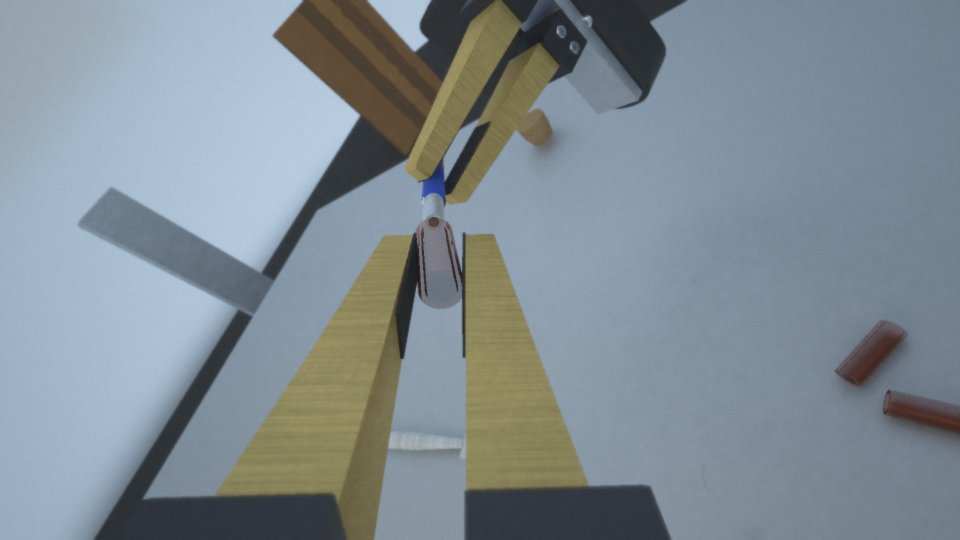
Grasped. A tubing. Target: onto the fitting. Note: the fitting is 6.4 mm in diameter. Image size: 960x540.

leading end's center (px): (434, 234)
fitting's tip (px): (433, 221)
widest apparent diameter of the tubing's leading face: 37 px
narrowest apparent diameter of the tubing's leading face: 34 px
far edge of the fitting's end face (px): (433, 229)
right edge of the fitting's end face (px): (442, 222)
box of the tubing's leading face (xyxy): [415, 217, 452, 250]
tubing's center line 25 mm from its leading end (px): (440, 285)
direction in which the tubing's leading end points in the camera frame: [-0.15, -0.49, 0.86]
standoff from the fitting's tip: 15.7 mm
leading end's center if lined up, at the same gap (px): (433, 246)
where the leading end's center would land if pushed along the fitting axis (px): (434, 210)
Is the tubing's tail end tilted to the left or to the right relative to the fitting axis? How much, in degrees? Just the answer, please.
right, 3 deg
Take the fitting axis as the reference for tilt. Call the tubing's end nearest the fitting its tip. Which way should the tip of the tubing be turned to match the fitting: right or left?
Right
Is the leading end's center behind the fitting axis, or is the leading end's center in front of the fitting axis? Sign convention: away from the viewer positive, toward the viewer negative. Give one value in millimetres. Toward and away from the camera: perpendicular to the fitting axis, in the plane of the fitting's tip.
-3.5
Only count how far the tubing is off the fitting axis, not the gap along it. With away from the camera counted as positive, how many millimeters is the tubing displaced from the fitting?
-3.5 mm
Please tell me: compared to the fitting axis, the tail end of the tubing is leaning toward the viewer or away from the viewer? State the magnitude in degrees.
0 deg
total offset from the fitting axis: 3.5 mm
